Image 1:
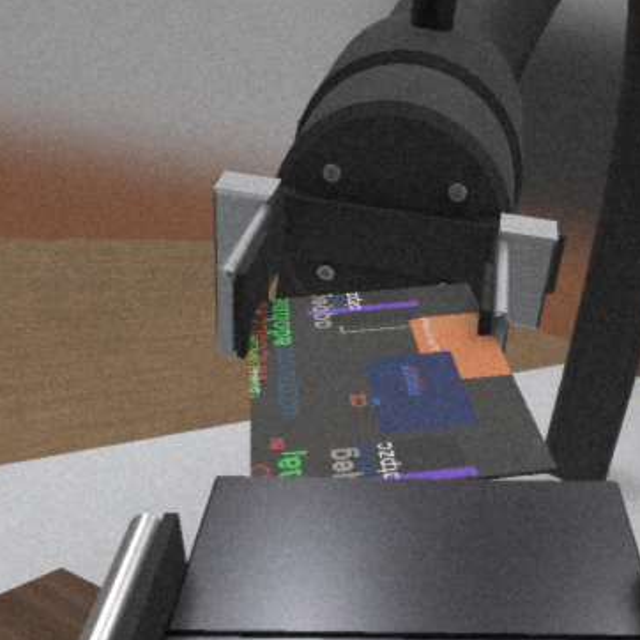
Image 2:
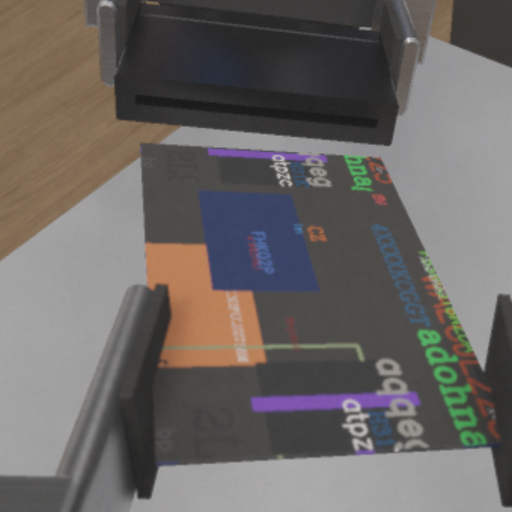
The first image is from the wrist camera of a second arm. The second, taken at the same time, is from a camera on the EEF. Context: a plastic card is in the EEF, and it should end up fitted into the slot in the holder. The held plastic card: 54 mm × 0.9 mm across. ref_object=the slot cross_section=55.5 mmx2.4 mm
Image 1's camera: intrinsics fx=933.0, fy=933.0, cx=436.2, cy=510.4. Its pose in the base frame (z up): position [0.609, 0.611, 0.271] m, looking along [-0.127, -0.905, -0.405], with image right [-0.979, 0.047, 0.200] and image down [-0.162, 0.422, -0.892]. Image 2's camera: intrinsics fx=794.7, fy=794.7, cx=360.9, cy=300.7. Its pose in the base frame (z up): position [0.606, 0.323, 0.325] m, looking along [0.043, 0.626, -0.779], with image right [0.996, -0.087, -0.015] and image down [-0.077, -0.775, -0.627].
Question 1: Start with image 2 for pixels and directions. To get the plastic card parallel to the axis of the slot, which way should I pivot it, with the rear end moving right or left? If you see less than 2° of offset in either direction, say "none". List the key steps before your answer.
Tip at (265, 151)
50 mm back along its center line: (305, 295)
If it were straight, that would be at (263, 294)
The difference has a component of 42.3 px right
At about 5.7 px/mm, that's 42.3 / 5.7 = 7.4 mm
Its rear end leans asin(7.4 / 50) = 9° that way, so its tip points left
Answer: left

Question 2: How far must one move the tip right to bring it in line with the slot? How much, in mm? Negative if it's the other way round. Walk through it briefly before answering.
Tip at (265, 151), slot at (259, 111)
Gap along the axis ≈ 11.2 mm
Pushed straight in, it lands at (266, 127)
Its miss has a component of 7.5 px right
Scale that way ≈ 4.35 px/mm
Offset = 7.5 / 4.35 = 1.7 mm
Answer: -1.7

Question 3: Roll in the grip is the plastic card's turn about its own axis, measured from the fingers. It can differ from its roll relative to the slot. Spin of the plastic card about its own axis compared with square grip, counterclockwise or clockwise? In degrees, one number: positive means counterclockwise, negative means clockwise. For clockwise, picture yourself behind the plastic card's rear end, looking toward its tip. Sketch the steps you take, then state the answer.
Across its tip, its midline runs from (146, 144) to (374, 158)
Square in the fingers, that would run from (147, 160) to (376, 143)
So it's rolled about 9° clockwise
Answer: -9

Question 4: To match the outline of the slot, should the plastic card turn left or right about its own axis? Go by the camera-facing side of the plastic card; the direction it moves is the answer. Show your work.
Across its tip, its midline runs from (146, 144) to (374, 158)
Matched to the slot, that would run from (146, 149) to (375, 153)
So it's rolled about 3° right
Answer: left

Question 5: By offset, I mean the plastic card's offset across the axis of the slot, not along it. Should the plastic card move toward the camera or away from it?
toward

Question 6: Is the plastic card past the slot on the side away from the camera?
Yes

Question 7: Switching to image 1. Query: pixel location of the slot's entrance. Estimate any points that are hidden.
(417, 507)

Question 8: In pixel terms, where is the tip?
(406, 487)

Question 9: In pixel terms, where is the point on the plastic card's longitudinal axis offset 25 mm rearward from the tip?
(389, 416)

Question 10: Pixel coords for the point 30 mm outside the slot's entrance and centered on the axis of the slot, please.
(418, 414)

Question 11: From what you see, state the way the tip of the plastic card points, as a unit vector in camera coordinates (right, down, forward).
[0.16, 0.58, -0.80]

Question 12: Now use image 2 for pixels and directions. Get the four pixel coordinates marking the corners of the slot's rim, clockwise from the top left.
(134, 94), (378, 119), (376, 128), (135, 104)

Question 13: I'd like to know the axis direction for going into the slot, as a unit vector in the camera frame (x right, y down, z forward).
[-0.08, -0.64, 0.76]

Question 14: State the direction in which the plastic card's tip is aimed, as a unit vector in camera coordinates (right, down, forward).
[-0.23, -0.64, 0.73]

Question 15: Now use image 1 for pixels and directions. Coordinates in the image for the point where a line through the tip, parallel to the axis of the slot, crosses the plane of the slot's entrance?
(405, 525)

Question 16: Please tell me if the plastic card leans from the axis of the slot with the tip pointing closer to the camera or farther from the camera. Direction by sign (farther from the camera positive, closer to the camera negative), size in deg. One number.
0
